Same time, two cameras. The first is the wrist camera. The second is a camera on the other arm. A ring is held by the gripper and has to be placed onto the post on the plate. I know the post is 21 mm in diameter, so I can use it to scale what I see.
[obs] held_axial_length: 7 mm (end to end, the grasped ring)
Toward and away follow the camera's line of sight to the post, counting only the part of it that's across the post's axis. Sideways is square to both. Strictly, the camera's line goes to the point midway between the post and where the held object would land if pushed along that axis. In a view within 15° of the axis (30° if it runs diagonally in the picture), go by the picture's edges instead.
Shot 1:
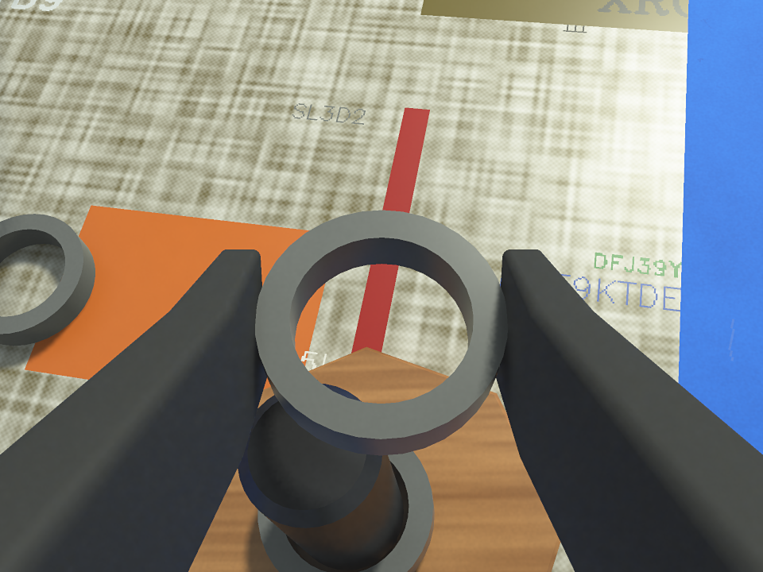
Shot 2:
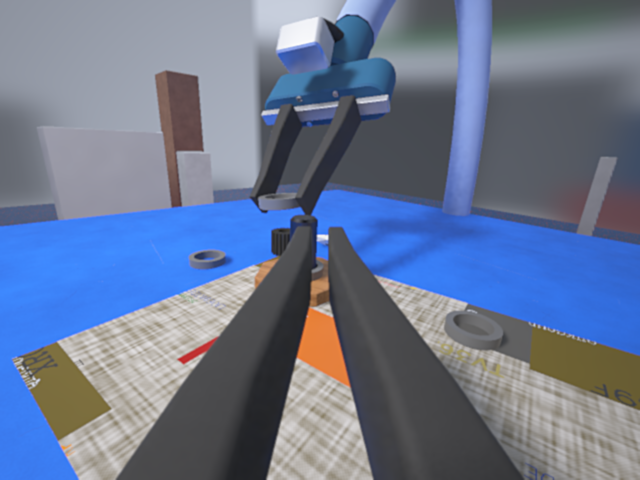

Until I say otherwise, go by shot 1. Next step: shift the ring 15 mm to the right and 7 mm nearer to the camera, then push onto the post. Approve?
No. That move goes the wrong way. Tilt the ring's top 5 degrees to the left, pivoting on its lower end. Move the ring 15 mm to the left and 7 mm nearer to the camera. Then slide it straight on.
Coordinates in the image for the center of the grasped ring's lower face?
x=381, y=339
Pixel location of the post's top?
x=306, y=448
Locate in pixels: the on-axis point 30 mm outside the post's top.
x=257, y=373
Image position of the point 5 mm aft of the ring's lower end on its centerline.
x=381, y=323
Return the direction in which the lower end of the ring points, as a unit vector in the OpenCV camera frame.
[0.00, 0.47, 0.88]
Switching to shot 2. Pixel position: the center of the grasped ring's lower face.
x=282, y=206
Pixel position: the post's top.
x=304, y=216
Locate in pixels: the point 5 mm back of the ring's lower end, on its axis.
x=281, y=199
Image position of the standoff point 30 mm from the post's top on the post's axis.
x=305, y=176
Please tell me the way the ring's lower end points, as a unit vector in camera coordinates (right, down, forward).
[0.05, 0.96, 0.28]
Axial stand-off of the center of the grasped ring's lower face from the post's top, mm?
9 mm
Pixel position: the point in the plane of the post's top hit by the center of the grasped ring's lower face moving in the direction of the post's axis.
x=282, y=218
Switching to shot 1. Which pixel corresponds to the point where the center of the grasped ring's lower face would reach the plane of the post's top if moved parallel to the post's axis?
x=387, y=363
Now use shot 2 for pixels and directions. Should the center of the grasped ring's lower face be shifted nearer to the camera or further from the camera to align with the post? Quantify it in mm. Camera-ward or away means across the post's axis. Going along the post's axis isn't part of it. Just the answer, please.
5 mm further
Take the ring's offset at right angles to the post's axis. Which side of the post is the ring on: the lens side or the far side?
the lens side
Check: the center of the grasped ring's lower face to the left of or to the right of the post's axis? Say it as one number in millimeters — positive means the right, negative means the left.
-16
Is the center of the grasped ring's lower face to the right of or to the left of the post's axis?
Left
